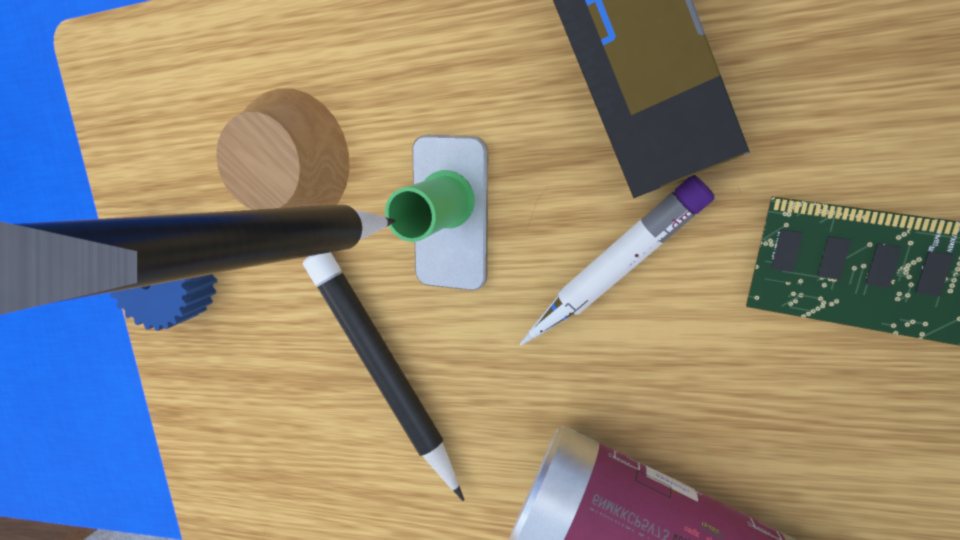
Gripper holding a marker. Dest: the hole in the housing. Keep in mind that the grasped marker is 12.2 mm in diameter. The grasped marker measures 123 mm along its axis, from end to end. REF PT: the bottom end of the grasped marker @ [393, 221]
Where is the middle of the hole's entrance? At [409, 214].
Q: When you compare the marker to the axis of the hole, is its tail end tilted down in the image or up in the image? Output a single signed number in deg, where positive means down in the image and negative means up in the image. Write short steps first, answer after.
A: Leading end at [393, 221]
50 mm back along its center line: [287, 233]
If it were straight, that would be at [298, 260]
The difference has a component of 29.2 px up in the image
At about 4.32 px/mm, that's 29.2 / 4.32 = 6.8 mm
Its tail end leans asin(6.8 / 50) = 8° that way, so its leading end points down in the image
Final answer: -8
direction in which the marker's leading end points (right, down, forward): [0.36, -0.13, 0.93]

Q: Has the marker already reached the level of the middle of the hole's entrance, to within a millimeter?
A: no
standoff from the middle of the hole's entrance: 12.3 mm
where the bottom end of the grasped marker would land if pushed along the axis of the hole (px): [410, 214]
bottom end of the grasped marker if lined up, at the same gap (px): [393, 221]
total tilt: 8°
